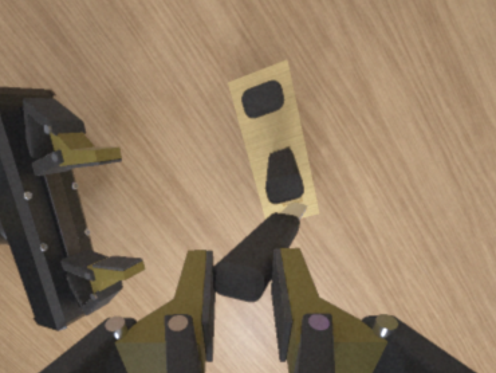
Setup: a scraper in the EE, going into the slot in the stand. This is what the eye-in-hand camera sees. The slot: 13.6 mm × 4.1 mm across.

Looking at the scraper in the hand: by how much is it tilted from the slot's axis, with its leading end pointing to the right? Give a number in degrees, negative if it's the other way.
9

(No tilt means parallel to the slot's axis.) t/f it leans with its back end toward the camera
true

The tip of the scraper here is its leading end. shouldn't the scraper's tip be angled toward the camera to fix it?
yes

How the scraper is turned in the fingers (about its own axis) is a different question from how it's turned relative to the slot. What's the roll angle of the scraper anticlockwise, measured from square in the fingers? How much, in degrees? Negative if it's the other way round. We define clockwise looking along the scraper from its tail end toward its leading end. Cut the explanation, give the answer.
-7

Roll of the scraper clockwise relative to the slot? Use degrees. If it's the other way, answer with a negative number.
22

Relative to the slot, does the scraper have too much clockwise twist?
Yes.

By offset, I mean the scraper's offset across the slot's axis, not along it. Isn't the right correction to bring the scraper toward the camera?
No

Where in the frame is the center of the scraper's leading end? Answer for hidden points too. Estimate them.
(299, 204)

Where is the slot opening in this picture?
(292, 200)

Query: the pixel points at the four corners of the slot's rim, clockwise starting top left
(282, 200), (300, 195), (301, 201), (283, 205)

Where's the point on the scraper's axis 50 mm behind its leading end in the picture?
(288, 218)

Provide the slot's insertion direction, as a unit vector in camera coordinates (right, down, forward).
[0.16, -0.44, 0.88]

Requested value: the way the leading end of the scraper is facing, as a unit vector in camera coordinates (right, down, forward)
[0.35, -0.32, 0.88]

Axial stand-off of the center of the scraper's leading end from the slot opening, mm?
Can't tell exactly from this far: about 4 to 32 mm. A closer look would settle it.

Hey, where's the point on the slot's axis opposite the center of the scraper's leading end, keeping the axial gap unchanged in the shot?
(293, 210)

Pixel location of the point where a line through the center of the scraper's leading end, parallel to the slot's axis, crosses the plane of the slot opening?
(297, 194)

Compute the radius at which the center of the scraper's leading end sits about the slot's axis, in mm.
6 mm
